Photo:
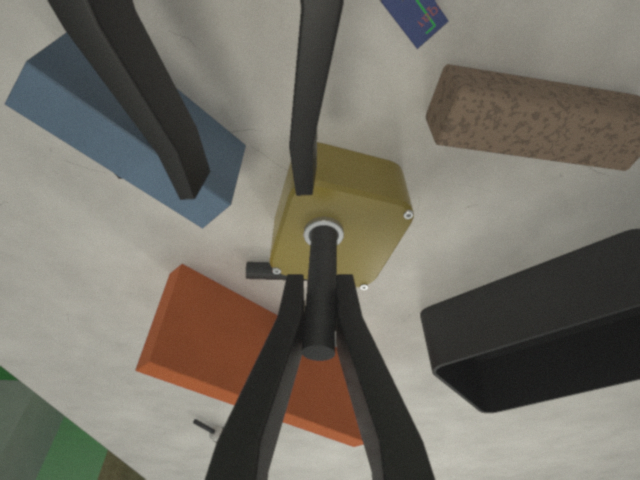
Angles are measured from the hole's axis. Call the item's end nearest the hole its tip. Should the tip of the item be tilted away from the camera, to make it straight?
Yes
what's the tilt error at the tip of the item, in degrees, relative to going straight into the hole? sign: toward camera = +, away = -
+2°
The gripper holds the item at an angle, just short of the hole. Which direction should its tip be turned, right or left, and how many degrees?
Left, 3 degrees
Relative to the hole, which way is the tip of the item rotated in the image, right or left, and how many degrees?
Right, 3 degrees
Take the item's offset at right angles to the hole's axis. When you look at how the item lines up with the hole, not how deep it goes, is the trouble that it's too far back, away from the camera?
No
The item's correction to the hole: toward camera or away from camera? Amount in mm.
Away from camera, 13.1 mm.
